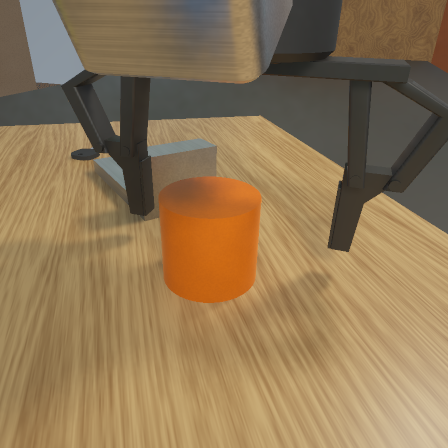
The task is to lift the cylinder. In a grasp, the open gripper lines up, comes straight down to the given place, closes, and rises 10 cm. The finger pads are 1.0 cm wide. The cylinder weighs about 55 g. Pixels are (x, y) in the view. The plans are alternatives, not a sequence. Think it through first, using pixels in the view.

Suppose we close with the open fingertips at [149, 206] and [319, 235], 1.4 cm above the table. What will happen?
Way in: clear.
Between the pads: nothing. They close 0.2 cm to the side of it.
Answer: The fingers miss it, and close on air.

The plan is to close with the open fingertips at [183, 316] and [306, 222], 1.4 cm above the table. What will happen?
Way in: clear.
The fingers overlap it by 2.6 cm from their tips.
They only catch its edge, so the first finger pushes it aside.
Answer: A finger catches its edge, and pushes it aside.

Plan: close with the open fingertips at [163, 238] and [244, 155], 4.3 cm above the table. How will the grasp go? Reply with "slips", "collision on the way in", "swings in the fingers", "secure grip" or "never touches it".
Way in: clear.
Between the pads: nothing. They close 0.3 cm short of it.
Answer: never touches it

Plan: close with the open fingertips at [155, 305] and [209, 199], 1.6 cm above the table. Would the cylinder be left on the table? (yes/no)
Way in: clear.
The fingers overlap it by 2.4 cm from their tips.
Width at the pads: 4.1 cm
Once gripped, the pads press on it about 15° from head-on.
Weight: about 55 g
Center of mass: [210, 236], 1.0 cm horizontally from the middle of where it's gripped
The pads can hold that.
Answer: no

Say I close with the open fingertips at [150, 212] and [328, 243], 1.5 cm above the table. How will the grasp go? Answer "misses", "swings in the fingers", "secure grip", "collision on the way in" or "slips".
Way in: clear.
The fingers overlap it by 2.6 cm from their tips.
They meet a corner or a slope.
That's too steep for friction to hold.
Answer: slips

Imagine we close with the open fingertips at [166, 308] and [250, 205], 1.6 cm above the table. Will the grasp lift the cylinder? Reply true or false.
Way in: clear.
The fingers overlap it by 2.4 cm from their tips.
Width at the pads: 4.3 cm
Once gripped, the pads press on it head-on.
Weight: about 55 g
Center of mass: [210, 236], 0.4 cm horizontally from the middle of where it's gripped
The pads can hold that.
Answer: true

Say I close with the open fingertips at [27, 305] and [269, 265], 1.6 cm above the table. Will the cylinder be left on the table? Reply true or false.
Way in: clear.
The fingers overlap it by 2.5 cm from their tips.
They only catch its edge, so the first finger pushes it aside.
Answer: true

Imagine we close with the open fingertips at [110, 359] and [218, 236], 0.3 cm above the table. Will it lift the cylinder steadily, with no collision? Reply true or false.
Way in: clear.
The fingers overlap it by 3.7 cm from their tips.
Width at the pads: 4.1 cm
Once gripped, the pads press on it about 15° from head-on.
Weight: about 55 g
Center of mass: [210, 236], 0.8 cm horizontally from the middle of where it's gripped
The pads can hold that.
Answer: true
